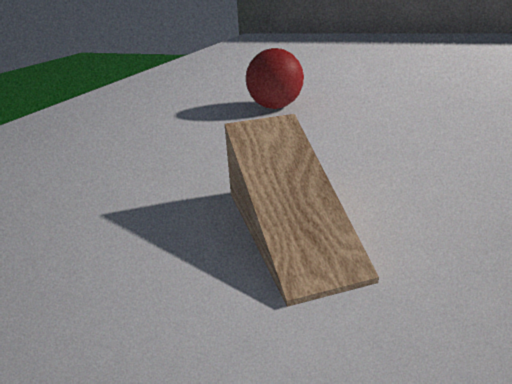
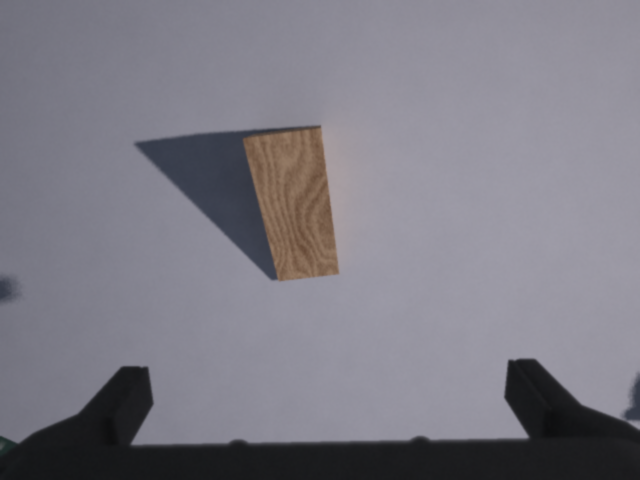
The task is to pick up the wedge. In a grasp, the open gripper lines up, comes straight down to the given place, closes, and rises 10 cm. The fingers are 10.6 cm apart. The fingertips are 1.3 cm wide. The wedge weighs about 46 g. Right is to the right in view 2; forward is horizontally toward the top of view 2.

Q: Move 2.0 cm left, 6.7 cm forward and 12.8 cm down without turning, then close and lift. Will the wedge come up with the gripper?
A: Yes

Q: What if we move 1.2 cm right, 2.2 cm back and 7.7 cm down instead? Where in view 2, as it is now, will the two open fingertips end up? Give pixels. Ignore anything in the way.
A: (240, 331) and (462, 326)

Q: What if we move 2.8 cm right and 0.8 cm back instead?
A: (244, 408) and (593, 401)

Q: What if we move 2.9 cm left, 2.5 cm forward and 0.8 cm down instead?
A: (57, 296) and (408, 289)

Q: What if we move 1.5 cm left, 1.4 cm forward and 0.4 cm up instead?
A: (88, 351) and (463, 344)

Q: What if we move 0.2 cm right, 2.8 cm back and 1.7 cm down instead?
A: (183, 424) and (483, 418)
